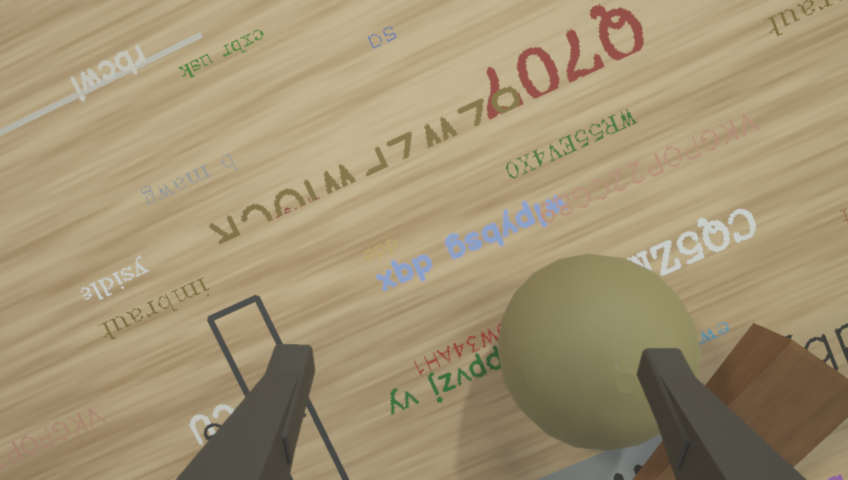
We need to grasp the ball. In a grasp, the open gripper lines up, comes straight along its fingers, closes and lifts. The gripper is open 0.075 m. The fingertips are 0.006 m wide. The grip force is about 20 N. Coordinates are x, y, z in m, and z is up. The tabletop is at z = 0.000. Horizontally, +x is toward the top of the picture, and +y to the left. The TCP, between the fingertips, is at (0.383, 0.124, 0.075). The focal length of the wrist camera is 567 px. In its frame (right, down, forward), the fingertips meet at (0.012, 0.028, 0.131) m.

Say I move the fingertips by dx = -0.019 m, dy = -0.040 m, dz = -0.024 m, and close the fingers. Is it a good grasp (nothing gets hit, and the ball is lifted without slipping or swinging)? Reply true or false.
false

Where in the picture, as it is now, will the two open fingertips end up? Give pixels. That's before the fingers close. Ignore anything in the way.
(478, 398) and (751, 401)
